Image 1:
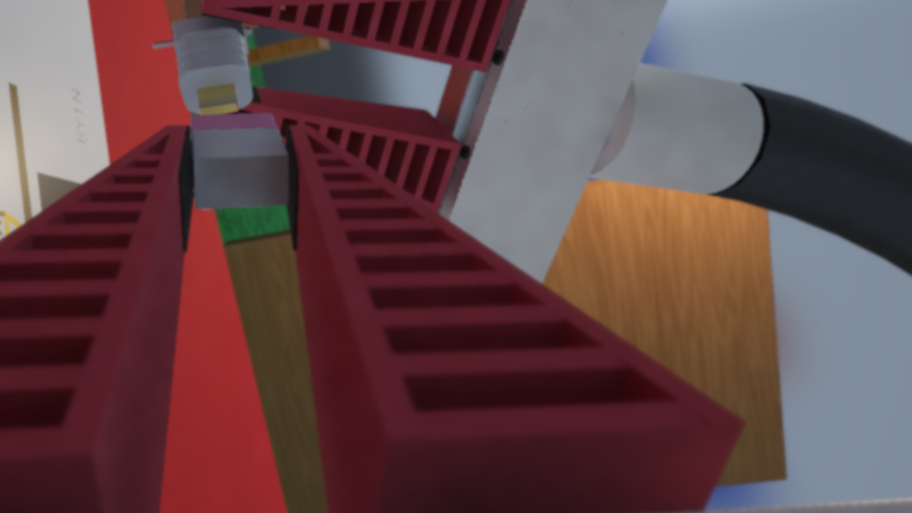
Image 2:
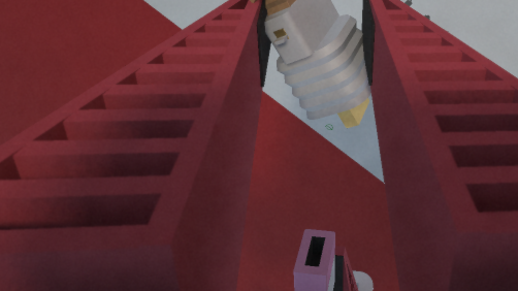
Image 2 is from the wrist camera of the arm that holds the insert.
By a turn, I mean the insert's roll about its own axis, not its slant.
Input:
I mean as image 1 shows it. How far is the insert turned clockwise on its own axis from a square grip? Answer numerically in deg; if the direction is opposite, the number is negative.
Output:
-23
